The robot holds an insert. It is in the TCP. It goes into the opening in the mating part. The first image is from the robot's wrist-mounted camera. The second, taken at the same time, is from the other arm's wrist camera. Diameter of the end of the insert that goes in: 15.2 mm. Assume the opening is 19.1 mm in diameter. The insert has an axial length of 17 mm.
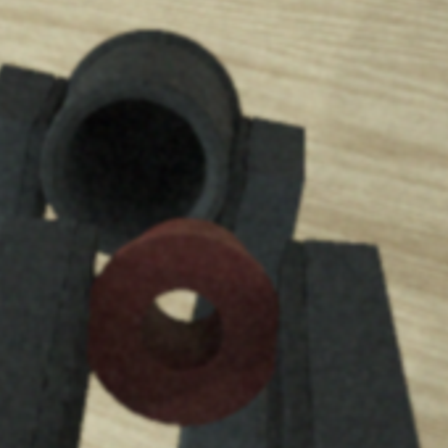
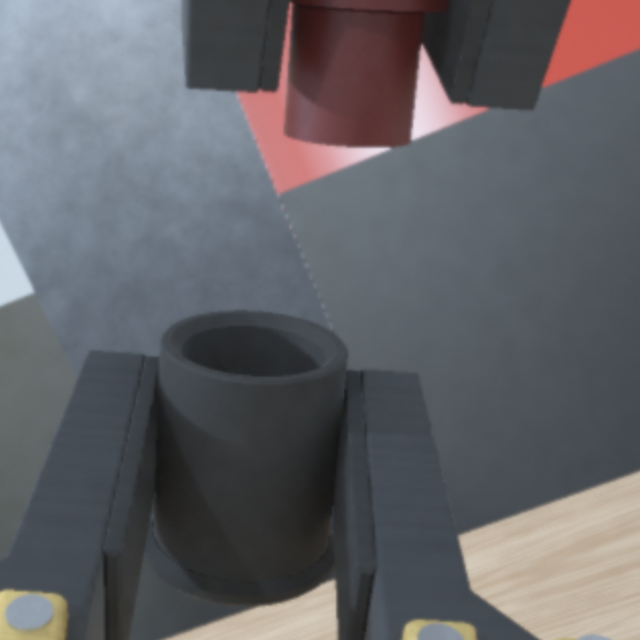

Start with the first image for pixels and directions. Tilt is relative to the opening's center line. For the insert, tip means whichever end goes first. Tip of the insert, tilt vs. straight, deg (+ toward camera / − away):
-2.7°

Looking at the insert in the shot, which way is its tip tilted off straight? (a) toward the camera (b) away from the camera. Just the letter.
b

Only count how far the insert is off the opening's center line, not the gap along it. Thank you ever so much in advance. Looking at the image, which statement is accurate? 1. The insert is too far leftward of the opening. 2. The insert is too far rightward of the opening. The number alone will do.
2

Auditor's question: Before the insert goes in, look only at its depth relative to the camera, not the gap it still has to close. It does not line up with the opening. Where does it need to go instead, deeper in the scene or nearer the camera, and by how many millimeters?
Nearer the camera, 4 mm
